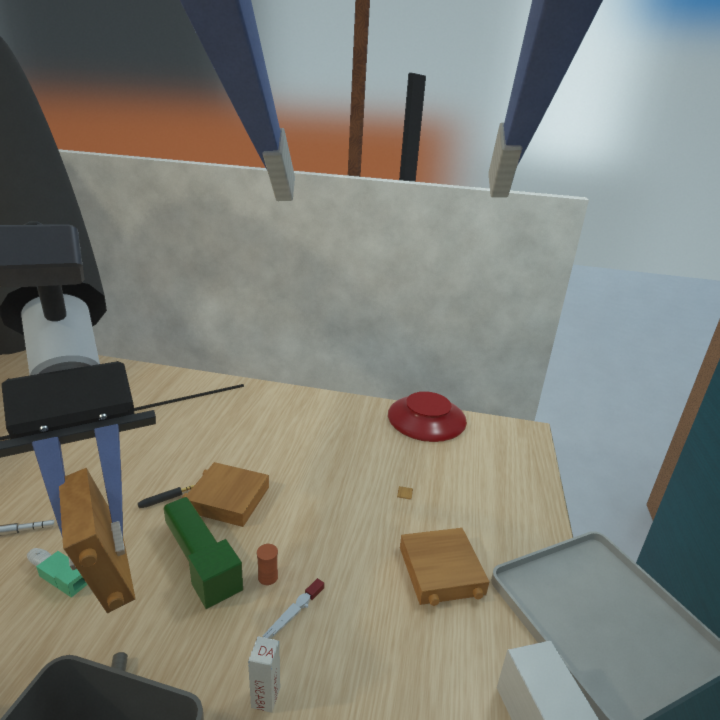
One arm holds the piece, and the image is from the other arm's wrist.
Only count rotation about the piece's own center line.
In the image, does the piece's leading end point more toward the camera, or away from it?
toward

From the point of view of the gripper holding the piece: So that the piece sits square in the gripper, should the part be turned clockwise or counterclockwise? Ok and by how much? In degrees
12.5 degrees counterclockwise

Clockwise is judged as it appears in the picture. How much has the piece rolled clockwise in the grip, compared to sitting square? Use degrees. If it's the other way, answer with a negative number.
-12.5

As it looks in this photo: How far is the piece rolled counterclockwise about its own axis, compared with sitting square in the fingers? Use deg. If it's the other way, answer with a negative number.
12.5
